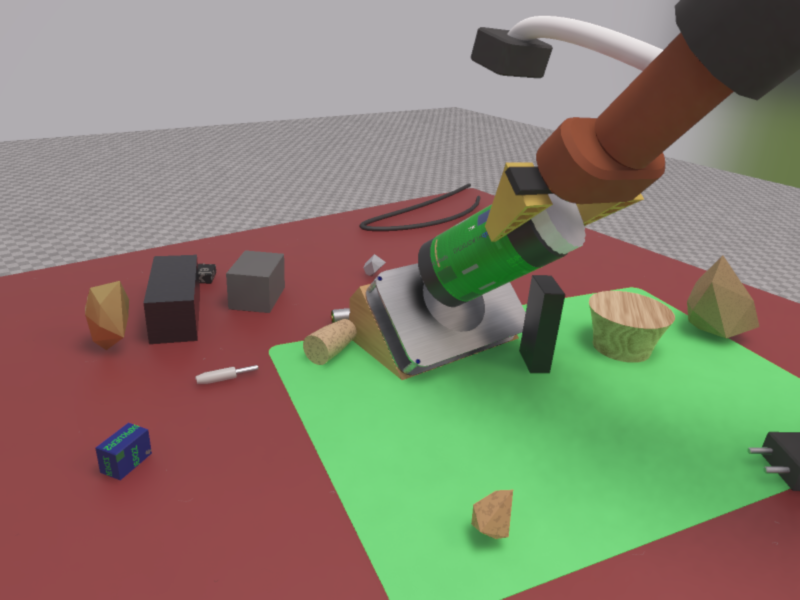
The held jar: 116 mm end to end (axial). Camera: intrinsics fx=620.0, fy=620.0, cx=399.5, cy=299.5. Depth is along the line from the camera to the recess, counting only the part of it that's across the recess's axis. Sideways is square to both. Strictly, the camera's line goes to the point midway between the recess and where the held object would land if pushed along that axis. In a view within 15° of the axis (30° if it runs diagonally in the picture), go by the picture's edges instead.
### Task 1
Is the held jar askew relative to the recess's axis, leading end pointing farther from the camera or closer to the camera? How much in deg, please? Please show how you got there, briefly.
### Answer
Leading end at (440, 274)
50 mm back along its center line: (489, 249)
If it were straight, that would be at (473, 244)
The difference has a component of 10.9 px farther from the camera
At about 0.92 px/mm, that's 10.9 / 0.92 = 11.8 mm
Its rear end leans asin(11.8 / 50) = 14° that way, so its leading end points closer to the camera
=> closer, 14 degrees
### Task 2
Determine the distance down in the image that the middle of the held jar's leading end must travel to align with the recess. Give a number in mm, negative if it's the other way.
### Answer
22.5
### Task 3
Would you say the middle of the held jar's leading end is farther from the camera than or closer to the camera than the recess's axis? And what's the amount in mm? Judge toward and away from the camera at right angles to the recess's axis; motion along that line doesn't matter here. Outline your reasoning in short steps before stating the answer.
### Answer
Leading end at (440, 274), recess at (454, 298)
Gap along the axis ≈ 15.8 mm
Pushed straight in, it lands at (431, 283)
Its miss has a component of 6.8 px closer to the camera
Scale that way ≈ 0.9 px/mm
Offset = 6.8 / 0.9 = 7.6 mm
=> closer, 7.6 mm
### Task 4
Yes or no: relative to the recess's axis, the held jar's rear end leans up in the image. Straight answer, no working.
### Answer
no
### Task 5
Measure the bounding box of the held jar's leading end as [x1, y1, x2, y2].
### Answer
[417, 244, 462, 305]
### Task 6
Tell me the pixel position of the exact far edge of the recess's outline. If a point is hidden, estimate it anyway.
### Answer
(473, 281)
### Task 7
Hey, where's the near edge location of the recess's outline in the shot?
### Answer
(434, 317)
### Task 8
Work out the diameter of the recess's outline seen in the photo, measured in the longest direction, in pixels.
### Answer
71 px
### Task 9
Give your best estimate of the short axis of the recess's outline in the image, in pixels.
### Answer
53 px
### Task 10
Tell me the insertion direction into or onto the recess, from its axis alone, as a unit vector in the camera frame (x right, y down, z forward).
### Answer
[-0.43, 0.43, 0.79]
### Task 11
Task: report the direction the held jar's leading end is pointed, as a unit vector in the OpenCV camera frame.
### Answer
[-0.70, 0.36, 0.62]
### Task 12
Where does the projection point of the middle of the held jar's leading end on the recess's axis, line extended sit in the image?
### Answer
(464, 290)
